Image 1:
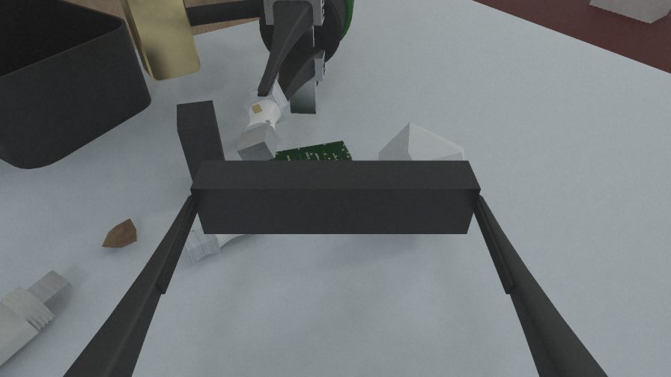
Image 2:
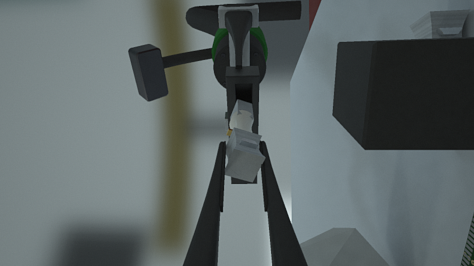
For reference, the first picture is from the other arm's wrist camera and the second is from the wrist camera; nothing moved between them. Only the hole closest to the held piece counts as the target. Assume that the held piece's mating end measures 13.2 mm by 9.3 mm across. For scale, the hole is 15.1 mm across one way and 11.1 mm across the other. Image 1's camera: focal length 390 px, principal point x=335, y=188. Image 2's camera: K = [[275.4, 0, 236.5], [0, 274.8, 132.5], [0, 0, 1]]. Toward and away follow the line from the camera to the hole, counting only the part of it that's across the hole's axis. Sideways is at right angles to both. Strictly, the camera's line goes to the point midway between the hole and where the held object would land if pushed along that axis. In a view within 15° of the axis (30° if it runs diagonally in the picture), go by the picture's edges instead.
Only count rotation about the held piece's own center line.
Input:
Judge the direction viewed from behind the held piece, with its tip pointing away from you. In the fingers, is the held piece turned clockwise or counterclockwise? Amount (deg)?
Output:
clockwise, 21 degrees

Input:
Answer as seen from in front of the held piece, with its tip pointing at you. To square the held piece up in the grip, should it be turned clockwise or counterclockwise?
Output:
clockwise

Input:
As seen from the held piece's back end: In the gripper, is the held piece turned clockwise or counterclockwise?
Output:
clockwise
